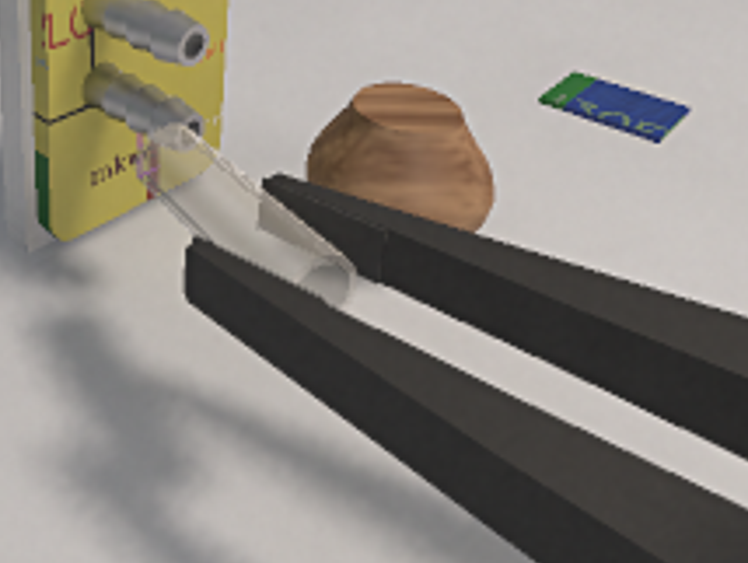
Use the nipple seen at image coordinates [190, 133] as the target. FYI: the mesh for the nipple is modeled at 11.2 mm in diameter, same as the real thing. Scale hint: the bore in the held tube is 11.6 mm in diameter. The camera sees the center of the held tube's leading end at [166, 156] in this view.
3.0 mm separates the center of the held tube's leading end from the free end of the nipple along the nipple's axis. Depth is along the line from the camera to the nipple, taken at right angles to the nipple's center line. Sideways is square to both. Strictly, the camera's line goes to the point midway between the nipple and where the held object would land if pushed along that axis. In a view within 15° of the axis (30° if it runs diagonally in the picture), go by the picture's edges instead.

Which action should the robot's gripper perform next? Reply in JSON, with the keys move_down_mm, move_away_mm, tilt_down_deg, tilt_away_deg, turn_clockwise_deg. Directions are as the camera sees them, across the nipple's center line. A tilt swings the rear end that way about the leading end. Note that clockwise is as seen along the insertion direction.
{"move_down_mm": -6.5, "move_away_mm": 7.5, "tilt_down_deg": -8, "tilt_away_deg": 13, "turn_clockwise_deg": 0}
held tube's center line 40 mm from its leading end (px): [293, 272]
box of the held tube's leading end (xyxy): [134, 123, 197, 189]
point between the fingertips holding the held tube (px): [227, 230]
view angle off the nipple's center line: 54.6 deg
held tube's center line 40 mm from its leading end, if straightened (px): [339, 257]
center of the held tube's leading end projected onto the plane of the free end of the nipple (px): [155, 150]
